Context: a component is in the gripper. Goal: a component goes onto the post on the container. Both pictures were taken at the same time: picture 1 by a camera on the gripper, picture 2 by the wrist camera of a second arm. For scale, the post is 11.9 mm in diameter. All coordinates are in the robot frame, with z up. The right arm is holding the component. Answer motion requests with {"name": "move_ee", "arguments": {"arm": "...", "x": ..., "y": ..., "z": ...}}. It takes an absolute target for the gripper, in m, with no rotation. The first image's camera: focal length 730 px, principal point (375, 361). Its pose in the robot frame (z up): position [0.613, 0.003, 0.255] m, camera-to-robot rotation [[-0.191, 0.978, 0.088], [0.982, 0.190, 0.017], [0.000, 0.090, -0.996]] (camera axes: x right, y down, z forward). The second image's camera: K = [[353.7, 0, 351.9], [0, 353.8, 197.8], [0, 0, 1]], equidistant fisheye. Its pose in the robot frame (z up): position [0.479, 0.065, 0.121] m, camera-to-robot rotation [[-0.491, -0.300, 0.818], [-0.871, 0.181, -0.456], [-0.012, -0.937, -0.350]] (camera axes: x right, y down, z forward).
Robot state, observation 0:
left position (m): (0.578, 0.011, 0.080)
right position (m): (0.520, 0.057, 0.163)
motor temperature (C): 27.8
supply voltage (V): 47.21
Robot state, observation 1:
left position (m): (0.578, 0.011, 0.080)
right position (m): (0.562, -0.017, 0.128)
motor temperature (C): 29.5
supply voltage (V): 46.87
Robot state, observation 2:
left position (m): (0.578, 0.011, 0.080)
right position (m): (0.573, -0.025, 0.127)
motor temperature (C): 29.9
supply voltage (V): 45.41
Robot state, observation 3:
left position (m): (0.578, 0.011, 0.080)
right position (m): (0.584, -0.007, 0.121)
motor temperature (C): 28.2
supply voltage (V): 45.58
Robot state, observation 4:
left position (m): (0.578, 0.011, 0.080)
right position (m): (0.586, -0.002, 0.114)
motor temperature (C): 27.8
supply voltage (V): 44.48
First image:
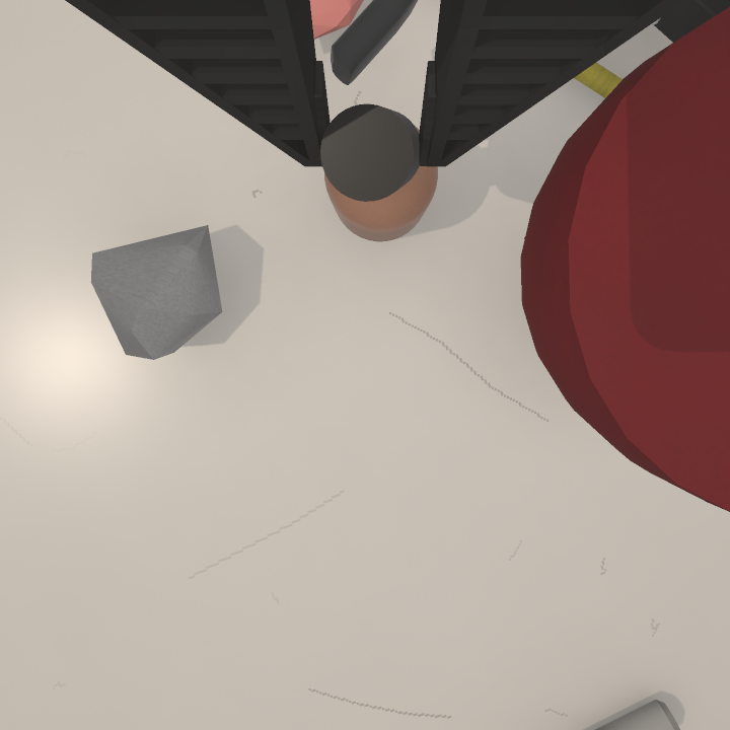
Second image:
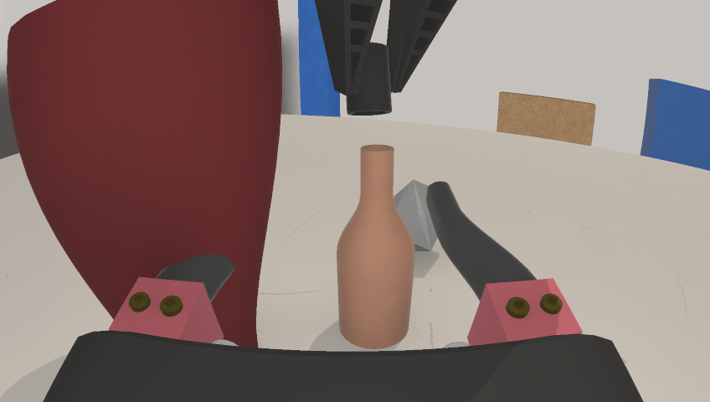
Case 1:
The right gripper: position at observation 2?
(0.573, -0.025, 0.127)

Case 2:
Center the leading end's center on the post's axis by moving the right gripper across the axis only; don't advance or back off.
{"name": "move_ee", "arguments": {"arm": "right", "x": 0.582, "y": -0.003, "z": 0.114}}

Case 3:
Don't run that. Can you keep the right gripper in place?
{"name": "move_ee", "arguments": {"arm": "right", "x": 0.586, "y": -0.002, "z": 0.114}}
